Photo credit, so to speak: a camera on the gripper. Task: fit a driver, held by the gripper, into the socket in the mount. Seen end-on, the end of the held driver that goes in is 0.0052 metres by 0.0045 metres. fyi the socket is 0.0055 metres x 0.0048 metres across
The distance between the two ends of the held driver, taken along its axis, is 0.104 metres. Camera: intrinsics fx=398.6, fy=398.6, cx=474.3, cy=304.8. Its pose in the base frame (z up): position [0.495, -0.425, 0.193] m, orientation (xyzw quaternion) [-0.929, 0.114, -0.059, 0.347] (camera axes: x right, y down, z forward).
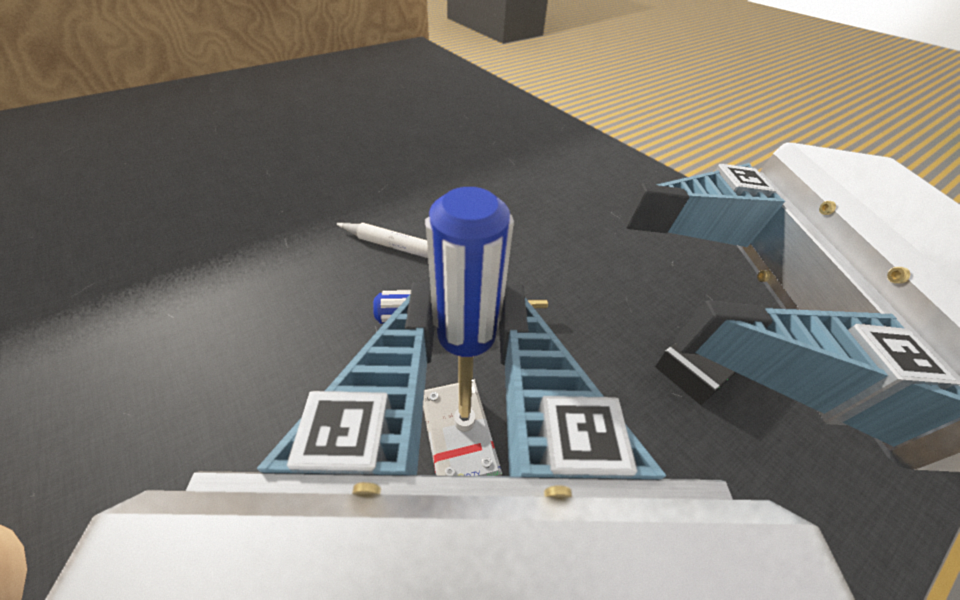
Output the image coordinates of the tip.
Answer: (464, 412)
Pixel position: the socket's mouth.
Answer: (464, 416)
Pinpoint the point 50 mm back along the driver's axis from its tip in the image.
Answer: (466, 343)
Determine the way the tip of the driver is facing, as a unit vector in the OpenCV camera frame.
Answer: [-0.03, 0.66, 0.75]
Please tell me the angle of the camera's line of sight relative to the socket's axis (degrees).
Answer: 25.6 degrees
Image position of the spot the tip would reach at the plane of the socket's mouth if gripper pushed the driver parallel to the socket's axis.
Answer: (464, 424)
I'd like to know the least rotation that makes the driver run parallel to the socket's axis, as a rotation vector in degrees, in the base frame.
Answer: [0, 0, 0]
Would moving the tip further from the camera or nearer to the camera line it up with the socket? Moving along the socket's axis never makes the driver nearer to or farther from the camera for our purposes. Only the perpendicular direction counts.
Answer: Further
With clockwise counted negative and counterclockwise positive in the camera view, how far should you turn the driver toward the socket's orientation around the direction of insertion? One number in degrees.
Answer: +15.0°
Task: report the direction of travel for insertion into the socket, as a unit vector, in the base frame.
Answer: [0.00, 0.00, -1.00]
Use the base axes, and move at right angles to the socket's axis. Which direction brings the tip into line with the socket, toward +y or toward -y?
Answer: +y
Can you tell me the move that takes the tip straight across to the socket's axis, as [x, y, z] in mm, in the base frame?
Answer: [1.0, 3.8, 0.0]
